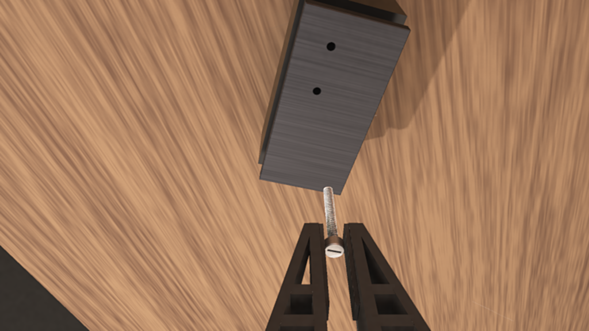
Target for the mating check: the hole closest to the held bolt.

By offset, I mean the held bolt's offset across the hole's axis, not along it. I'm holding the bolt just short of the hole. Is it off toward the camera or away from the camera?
It's off away from the camera.
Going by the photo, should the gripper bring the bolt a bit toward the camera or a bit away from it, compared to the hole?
A bit toward the camera, 1.1 mm.
